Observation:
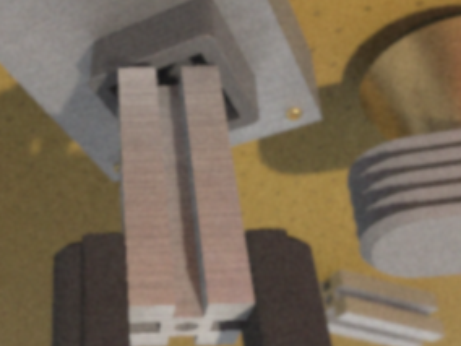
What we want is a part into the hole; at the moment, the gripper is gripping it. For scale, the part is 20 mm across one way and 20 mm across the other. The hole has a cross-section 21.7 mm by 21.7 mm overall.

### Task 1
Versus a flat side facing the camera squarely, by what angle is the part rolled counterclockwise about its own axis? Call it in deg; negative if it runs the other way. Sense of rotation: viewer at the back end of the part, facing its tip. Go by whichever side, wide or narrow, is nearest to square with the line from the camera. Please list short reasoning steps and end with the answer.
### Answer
Across its tip, its midline runs from [118, 101] to [211, 98]
Square to the camera, that would run from [118, 104] to [211, 94]
So it's rolled about 7° clockwise
So: -7

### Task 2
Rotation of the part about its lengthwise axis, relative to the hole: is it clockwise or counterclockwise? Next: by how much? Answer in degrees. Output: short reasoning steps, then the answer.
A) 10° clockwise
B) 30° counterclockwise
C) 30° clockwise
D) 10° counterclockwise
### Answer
Across its tip, its midline runs from [118, 101] to [211, 98]
Matched to the hole, that would run from [124, 115] to [208, 82]
So it's rolled about 30° clockwise
So: C

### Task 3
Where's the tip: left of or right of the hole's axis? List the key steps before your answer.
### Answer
Tip at [164, 99], hole at [175, 103]
Gap along the axis ≈ 2.0 mm
Pushed straight in, it lands at [164, 93]
Its miss has a component of 10.9 px left
Scale that way ≈ 4.62 px/mm
Offset = 10.9 / 4.62 = 2.4 mm
So: left

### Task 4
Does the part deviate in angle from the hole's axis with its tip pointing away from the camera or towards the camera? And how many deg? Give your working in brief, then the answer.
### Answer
If it were straight, the part would be seen about 47° from end-on
It's seen about 50° from end-on
Its back end leans 50 - 47 = 3° away from the camera, so its tip points towards the camera
So: towards, 3°

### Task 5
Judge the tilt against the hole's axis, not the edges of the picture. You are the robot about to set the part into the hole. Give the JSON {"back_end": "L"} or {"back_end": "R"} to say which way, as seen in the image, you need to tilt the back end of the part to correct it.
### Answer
{"back_end": "L"}

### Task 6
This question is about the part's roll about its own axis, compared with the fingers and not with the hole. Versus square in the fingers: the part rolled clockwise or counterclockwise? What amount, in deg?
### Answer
0°

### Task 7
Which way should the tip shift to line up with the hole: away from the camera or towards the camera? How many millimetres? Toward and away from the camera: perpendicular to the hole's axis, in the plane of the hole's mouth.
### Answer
away, 3.1 mm

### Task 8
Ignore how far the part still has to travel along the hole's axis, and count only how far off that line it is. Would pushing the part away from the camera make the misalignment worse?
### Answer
No

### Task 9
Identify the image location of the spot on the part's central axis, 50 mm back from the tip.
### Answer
[185, 322]

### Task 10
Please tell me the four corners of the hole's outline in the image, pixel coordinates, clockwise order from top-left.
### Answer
[108, 87], [201, 52], [240, 117], [154, 145]

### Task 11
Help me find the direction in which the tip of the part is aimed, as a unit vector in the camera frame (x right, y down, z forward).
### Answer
[-0.03, -0.86, 0.52]
